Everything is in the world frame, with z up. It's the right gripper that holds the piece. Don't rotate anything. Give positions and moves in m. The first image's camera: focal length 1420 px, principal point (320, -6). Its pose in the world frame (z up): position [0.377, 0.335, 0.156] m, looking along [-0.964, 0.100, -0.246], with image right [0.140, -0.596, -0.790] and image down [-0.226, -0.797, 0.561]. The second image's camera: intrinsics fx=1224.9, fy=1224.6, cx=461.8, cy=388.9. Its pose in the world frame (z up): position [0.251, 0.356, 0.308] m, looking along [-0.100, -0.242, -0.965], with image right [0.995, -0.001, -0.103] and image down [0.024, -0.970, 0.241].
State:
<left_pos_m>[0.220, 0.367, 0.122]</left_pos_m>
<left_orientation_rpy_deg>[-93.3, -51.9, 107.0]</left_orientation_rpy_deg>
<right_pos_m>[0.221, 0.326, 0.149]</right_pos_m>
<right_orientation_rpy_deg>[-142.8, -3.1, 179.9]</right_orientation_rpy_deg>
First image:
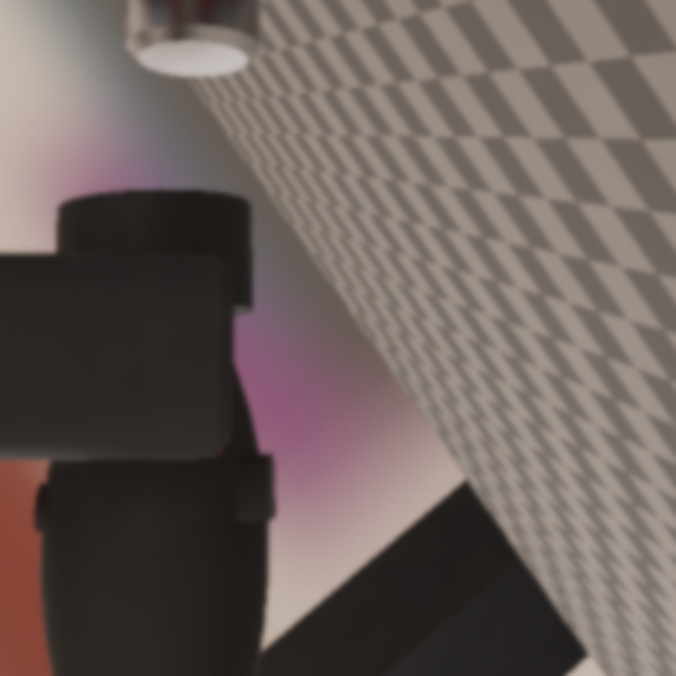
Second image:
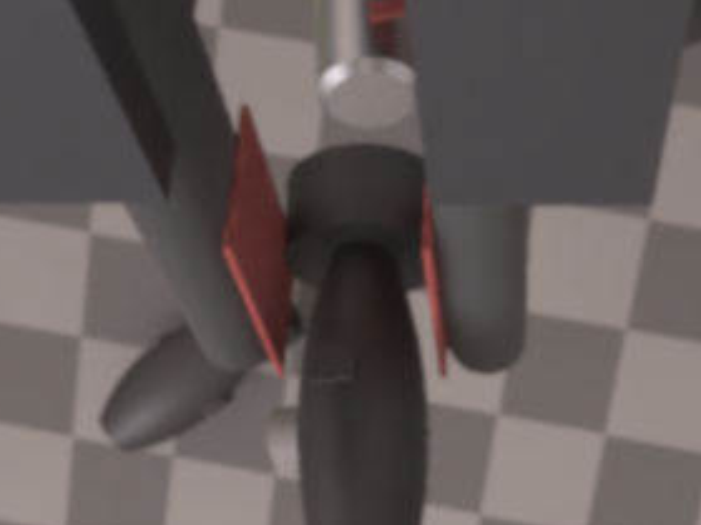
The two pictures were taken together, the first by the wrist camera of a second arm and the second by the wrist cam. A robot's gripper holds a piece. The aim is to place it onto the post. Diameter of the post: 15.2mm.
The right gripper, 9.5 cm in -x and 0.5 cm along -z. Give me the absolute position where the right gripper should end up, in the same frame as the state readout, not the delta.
[0.126, 0.326, 0.144]

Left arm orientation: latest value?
[-93.3, -51.9, 107.0]

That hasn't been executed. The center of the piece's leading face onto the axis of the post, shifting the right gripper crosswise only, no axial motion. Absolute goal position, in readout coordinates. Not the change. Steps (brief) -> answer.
Now at [0.221, 0.326, 0.149]
Move by [0.001, -0.002, -0.003]
x: 0.221 + 0.001 = 0.222
y: 0.326 - 0.002 = 0.324
z: 0.149 - 0.003 = 0.146
Answer: [0.222, 0.324, 0.146]
